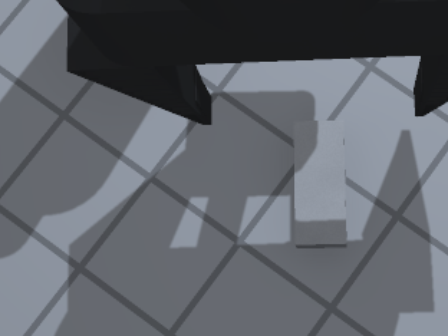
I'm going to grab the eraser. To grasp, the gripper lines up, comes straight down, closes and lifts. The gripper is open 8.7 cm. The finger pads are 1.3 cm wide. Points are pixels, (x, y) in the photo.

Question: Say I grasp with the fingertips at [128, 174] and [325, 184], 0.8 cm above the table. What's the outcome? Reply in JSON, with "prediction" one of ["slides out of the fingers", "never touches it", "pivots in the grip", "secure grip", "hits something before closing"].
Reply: {"prediction": "hits something before closing"}
